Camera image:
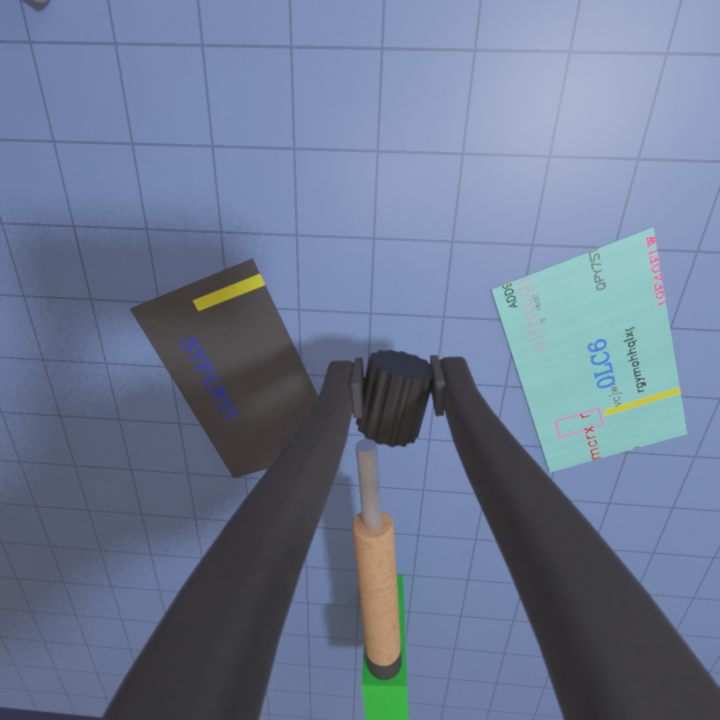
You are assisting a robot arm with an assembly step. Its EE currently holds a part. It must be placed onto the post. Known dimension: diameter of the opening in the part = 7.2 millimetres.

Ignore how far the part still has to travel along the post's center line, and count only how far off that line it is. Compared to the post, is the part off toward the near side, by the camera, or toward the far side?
Toward the near side, 11 mm.
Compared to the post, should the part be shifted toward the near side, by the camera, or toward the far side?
Toward the far side, 11 mm.
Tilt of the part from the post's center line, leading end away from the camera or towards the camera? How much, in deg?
0 deg
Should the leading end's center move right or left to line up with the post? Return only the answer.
left
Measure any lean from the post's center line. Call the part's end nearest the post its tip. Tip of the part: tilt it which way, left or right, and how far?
14° to the right
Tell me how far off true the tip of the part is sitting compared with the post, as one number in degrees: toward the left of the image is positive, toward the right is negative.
14°
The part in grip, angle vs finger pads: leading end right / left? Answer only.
left
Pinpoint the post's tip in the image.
[366, 445]
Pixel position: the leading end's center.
[387, 428]
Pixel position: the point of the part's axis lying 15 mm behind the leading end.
[398, 380]
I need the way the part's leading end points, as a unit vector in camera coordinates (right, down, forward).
[-0.18, 0.90, 0.39]
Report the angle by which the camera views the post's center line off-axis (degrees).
55 deg
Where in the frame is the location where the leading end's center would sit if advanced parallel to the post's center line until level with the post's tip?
[389, 465]
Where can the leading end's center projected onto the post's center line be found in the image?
[363, 410]
